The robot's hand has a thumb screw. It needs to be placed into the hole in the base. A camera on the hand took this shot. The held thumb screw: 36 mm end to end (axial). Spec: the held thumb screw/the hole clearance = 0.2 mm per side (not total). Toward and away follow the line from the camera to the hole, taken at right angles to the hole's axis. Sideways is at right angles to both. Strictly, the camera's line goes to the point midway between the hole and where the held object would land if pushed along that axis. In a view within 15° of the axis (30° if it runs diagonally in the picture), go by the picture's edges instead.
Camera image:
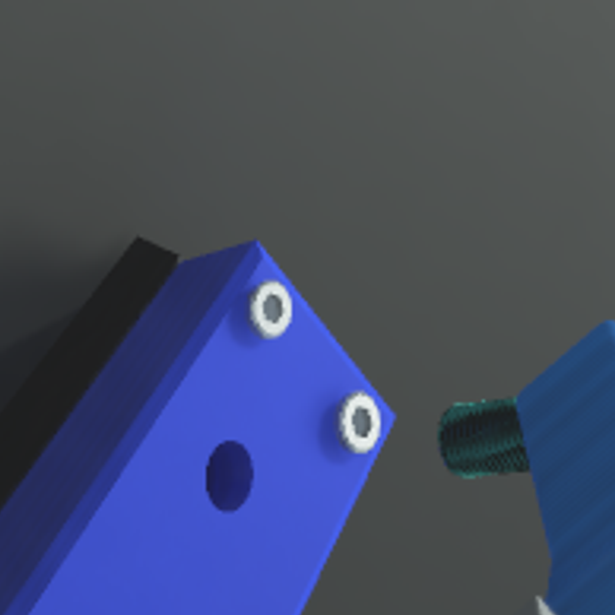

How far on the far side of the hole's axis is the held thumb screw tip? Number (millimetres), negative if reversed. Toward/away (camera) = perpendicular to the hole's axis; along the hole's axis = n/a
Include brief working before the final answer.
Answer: Leading end at (457, 440), hole at (229, 475)
Gap along the axis ≈ 27.7 mm
Pushed straight in, it lands at (313, 449)
Its miss has a component of 84.3 px to the far side
Scale that way ≈ 7.21 px/mm
Offset = 84.3 / 7.21 = 11.7 mm
Final answer: +11.7

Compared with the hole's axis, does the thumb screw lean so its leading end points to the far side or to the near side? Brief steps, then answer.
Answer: If it were straight, the thumb screw would be seen about 39° from end-on
It's seen about 44° from end-on
Its back end leans 44 - 39 = 5° to the far side, so its leading end points to the near side
Final answer: Near side

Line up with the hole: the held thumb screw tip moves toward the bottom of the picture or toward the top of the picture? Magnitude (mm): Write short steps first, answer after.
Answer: Leading end at (457, 440), hole at (229, 475)
Gap along the axis ≈ 27.7 mm
Pushed straight in, it lands at (313, 449)
Its miss has a component of 21.8 px toward the top of the picture
Scale that way ≈ 11.07 px/mm
Offset = 21.8 / 11.07 = 2.0 mm
Final answer: Down, 2.0 mm
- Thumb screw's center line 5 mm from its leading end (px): (490, 437)
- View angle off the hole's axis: 30°
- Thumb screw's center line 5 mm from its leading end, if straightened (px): (487, 438)
